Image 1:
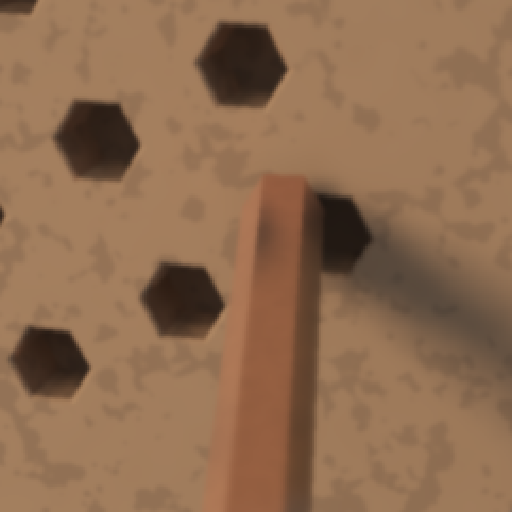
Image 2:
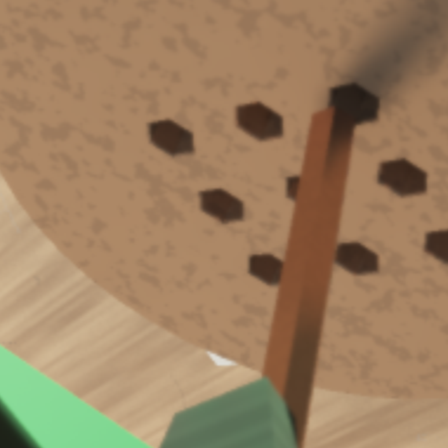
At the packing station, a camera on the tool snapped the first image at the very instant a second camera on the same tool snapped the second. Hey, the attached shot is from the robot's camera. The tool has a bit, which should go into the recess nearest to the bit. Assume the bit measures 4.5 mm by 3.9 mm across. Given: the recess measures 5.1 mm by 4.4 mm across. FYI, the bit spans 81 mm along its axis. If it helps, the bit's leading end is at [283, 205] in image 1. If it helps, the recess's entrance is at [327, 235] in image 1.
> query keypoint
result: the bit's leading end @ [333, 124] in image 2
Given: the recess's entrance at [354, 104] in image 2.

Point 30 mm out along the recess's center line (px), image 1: [189, 429]
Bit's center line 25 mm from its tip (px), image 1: [262, 451]
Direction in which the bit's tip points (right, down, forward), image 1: [0.05, -0.59, 0.81]
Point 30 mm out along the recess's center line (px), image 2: [245, 370]
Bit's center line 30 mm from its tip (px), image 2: [292, 357]
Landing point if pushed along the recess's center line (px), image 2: [335, 119]
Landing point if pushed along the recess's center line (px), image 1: [285, 202]

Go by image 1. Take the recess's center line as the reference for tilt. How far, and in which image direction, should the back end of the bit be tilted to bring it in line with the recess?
10° to the left

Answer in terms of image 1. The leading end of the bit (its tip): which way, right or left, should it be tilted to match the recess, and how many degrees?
Right, 10°

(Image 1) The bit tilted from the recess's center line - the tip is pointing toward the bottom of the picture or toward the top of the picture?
Up

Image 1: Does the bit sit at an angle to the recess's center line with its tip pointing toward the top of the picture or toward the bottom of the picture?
Up

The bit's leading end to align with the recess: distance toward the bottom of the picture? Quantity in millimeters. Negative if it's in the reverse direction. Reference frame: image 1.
+1.8

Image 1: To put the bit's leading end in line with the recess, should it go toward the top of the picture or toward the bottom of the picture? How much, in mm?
Down, 1.8 mm

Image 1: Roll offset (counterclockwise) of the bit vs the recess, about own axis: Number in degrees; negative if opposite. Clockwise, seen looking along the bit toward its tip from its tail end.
0

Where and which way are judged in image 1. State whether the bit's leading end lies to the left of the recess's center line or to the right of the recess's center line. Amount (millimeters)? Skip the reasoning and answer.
Left, 2.4 mm

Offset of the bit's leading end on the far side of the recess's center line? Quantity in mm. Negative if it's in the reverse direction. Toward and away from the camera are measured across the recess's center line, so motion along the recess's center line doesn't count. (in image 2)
+2.8

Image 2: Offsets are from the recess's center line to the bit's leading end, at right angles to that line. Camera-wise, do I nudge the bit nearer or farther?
nearer

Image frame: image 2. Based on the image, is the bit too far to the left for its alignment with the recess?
Yes

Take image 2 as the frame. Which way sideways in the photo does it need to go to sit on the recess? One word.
right
